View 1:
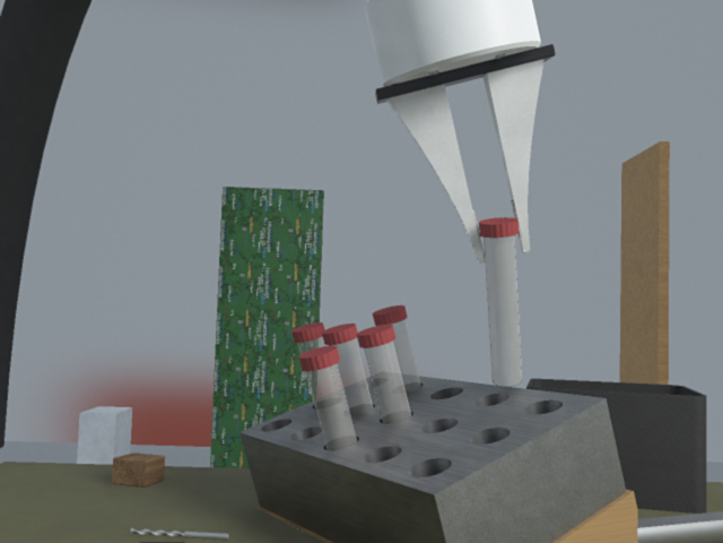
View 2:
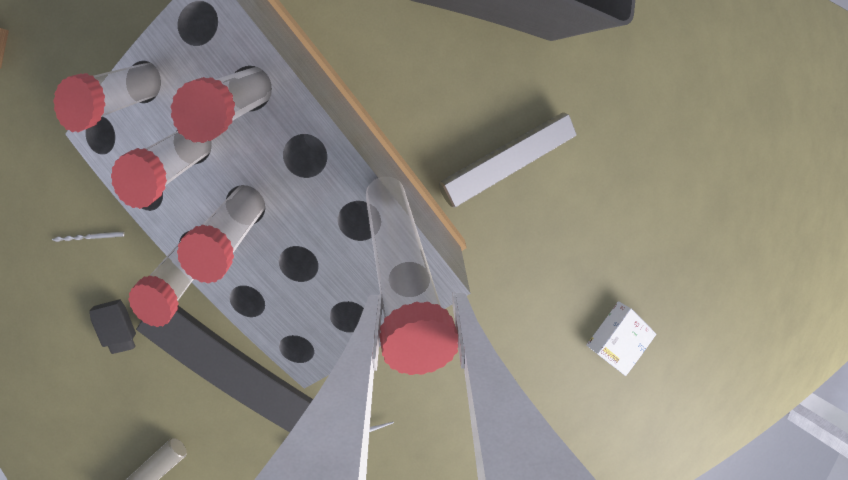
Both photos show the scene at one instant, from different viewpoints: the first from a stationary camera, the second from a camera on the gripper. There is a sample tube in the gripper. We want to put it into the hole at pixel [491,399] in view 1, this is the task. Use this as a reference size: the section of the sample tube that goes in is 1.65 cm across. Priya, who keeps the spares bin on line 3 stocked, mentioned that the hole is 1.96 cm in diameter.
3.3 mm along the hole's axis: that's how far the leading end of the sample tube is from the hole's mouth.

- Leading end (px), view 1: (507, 381)
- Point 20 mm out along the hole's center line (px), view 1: (482, 364)
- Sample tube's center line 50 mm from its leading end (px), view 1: (502, 295)
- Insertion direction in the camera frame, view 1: [0.24, 0.96, 0.11]
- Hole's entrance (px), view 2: (359, 221)
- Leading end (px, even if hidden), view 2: (384, 193)
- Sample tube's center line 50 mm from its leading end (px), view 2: (400, 259)
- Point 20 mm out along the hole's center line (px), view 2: (354, 241)
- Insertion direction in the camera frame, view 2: [-0.02, -0.44, 0.90]
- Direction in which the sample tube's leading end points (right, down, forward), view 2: [-0.17, -0.53, 0.83]
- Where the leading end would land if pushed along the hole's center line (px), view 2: (385, 190)
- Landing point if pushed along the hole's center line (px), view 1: (508, 387)
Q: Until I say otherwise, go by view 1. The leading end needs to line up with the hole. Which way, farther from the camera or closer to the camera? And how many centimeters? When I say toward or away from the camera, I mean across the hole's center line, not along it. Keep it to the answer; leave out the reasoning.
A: Closer, 1.54 cm
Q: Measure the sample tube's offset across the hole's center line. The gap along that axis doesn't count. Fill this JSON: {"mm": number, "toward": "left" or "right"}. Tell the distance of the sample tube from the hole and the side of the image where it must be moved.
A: {"mm": 10.7, "toward": "left"}
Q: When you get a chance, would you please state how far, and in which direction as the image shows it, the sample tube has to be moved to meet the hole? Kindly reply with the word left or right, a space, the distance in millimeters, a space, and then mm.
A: left 10.7 mm
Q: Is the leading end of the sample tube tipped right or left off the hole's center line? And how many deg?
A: Left, 9.1 degrees
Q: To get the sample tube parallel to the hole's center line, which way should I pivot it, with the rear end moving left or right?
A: Left
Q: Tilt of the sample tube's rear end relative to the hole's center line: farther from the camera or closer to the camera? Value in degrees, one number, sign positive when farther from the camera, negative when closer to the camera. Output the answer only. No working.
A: -5.2
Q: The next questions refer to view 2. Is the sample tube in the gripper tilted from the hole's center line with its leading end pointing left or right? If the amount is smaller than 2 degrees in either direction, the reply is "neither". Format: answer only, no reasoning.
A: Left
